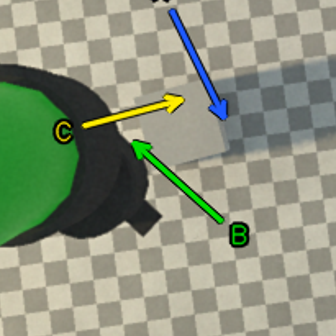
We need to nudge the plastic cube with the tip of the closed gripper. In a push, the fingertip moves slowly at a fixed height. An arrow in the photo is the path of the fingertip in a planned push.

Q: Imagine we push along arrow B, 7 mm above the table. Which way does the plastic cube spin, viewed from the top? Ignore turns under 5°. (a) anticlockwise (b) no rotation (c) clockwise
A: c
